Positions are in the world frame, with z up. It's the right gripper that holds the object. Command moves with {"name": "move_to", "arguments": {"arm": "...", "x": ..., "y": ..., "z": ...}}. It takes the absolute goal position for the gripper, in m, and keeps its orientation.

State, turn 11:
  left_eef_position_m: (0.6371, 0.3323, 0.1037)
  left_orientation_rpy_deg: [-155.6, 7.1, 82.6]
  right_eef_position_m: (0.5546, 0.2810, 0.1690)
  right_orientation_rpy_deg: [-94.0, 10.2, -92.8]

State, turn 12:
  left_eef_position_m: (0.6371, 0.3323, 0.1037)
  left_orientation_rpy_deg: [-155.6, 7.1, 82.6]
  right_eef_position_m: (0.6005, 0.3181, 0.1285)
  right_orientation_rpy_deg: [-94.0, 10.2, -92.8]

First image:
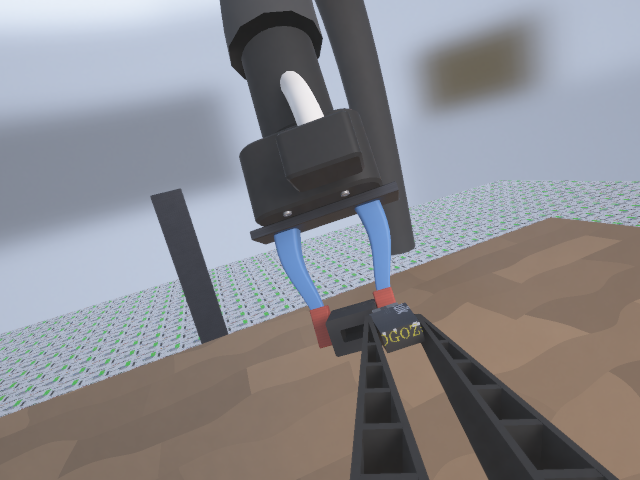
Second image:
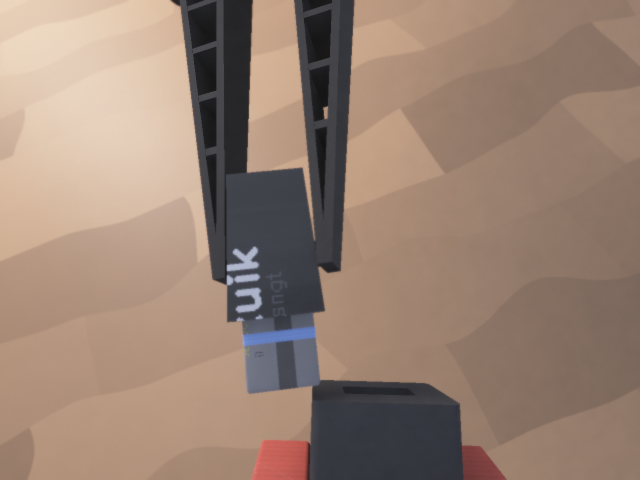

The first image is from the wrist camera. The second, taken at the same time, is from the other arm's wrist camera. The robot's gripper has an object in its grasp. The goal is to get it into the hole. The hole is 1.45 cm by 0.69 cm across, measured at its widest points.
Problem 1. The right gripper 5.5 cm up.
{"name": "move_to", "arguments": {"arm": "right", "x": 0.6005, "y": 0.3181, "z": 0.1835}}
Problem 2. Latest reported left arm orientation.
[-155.6, 7.1, 82.6]
